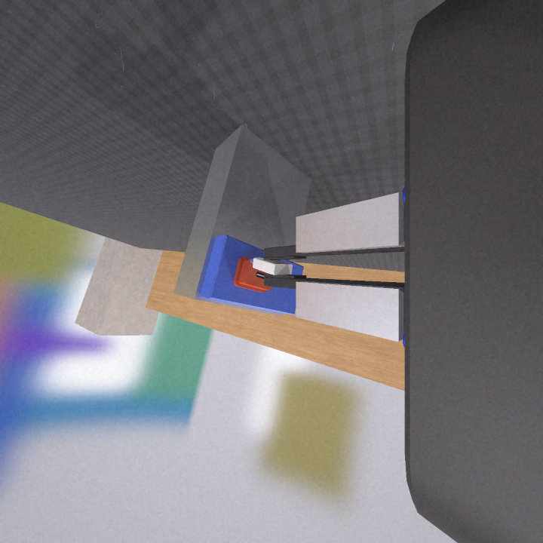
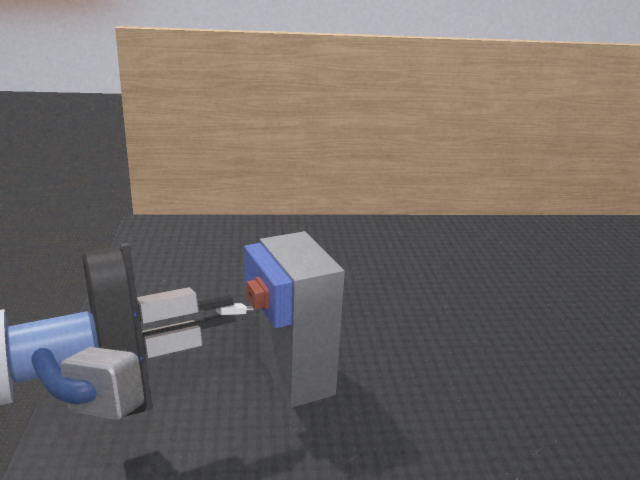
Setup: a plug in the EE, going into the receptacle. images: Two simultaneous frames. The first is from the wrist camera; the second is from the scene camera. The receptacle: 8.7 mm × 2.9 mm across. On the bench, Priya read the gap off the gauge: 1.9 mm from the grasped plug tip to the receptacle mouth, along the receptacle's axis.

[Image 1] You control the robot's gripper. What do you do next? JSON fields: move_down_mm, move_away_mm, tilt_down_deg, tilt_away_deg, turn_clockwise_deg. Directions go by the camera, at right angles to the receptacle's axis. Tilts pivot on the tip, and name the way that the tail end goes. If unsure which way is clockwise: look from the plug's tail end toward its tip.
{"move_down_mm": 9.3, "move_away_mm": 6.2, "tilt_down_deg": -11, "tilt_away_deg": 4, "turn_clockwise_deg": 16}
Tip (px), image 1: (255, 260)
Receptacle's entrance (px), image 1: (261, 275)
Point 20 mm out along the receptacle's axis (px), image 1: (282, 276)
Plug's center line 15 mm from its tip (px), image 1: (268, 265)
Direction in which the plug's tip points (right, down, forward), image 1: [-0.59, -0.18, 0.79]
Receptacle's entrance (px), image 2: (250, 295)
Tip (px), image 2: (252, 308)
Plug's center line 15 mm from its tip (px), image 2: (234, 309)
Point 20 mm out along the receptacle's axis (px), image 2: (227, 300)
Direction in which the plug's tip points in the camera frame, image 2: [0.87, 0.02, 0.49]
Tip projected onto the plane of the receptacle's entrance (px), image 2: (254, 307)
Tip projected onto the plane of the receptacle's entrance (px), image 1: (253, 260)
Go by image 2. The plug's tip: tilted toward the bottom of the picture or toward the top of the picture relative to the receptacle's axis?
Down
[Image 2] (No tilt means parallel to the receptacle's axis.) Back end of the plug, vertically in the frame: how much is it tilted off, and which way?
9°, up
